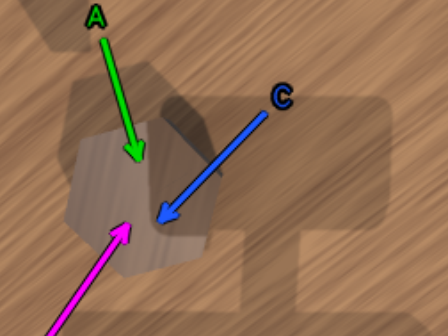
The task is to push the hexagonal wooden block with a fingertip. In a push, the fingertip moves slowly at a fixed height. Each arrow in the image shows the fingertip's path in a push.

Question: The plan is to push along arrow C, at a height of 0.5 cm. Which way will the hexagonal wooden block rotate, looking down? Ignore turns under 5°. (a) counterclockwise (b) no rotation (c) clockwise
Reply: c
